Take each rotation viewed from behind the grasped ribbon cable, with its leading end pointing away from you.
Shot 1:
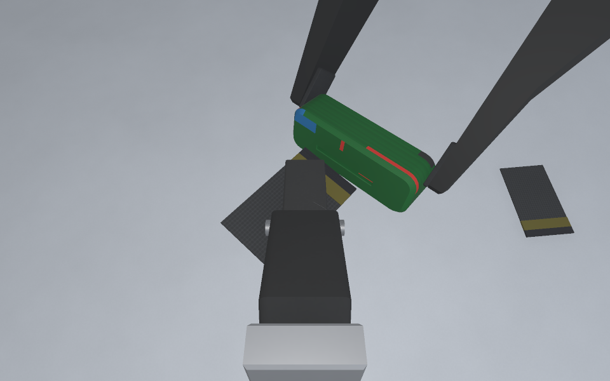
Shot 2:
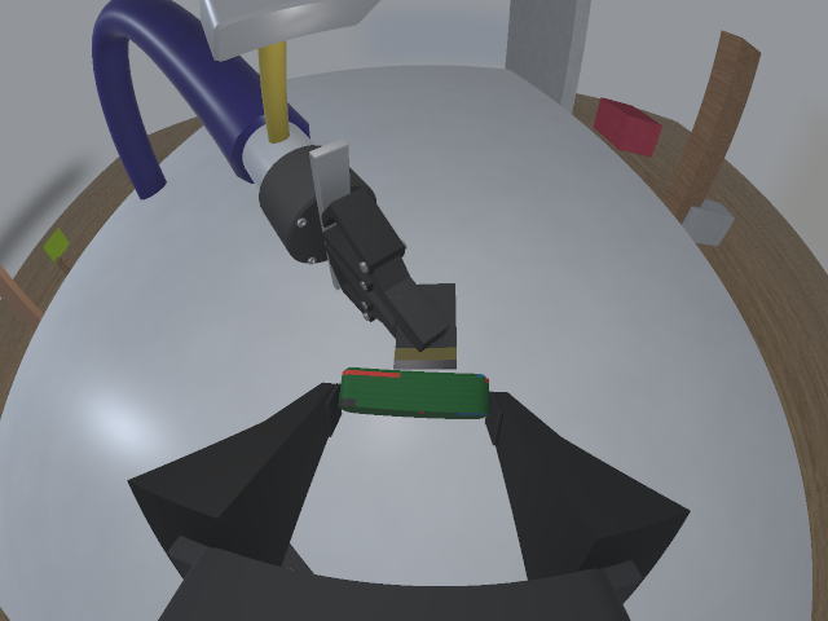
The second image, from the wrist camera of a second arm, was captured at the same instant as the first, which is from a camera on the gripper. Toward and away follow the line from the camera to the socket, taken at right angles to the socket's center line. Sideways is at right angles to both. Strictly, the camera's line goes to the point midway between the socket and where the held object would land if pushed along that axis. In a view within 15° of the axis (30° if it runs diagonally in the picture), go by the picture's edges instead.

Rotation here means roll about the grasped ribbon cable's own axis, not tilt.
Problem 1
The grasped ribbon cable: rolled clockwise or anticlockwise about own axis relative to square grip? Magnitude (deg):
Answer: Clockwise, 14.3 degrees
